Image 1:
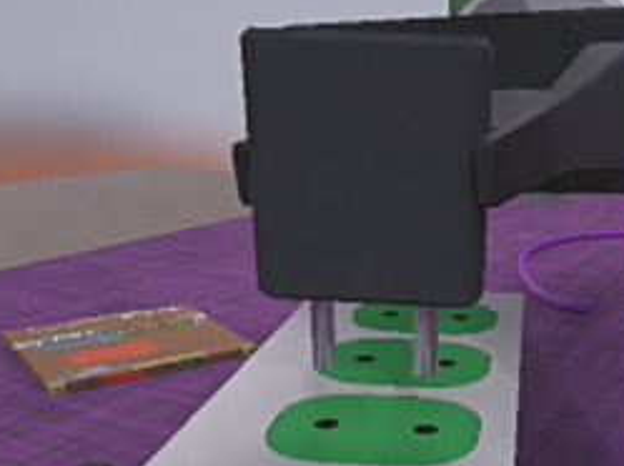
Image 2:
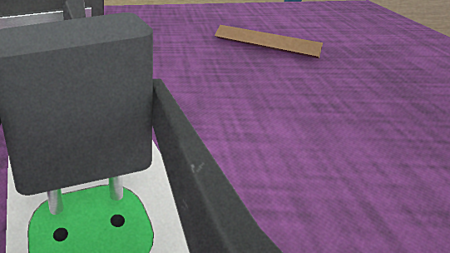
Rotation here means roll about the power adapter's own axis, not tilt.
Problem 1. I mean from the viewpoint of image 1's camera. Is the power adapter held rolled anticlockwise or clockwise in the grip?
Anticlockwise

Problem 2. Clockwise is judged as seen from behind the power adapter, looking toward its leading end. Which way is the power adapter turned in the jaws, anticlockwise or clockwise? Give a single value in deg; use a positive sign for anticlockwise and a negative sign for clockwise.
12

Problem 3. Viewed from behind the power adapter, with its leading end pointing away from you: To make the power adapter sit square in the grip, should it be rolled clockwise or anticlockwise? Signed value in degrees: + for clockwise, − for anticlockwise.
12
